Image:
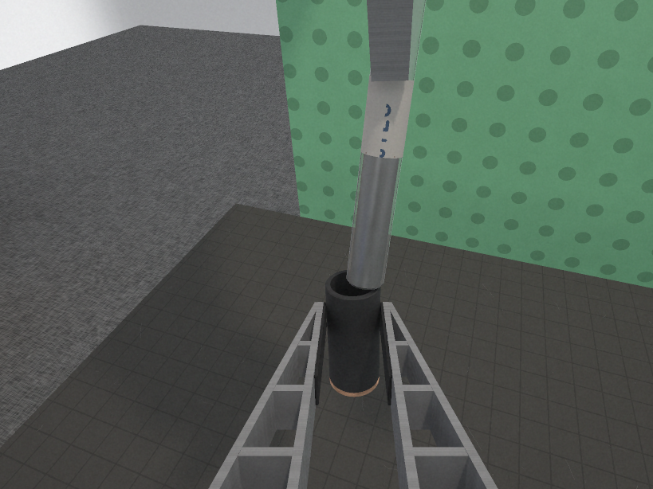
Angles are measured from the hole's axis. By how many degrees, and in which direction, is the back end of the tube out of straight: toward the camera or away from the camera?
5°, away from the camera

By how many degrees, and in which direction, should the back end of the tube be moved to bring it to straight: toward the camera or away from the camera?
5°, toward the camera

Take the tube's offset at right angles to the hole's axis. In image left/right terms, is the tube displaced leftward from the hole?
No

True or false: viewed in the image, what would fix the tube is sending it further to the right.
False

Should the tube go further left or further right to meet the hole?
left

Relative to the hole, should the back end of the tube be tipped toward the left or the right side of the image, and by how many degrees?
Toward the left side, 7 degrees

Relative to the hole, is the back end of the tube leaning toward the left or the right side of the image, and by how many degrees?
Toward the right side, 7 degrees

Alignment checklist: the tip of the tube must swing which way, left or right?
right
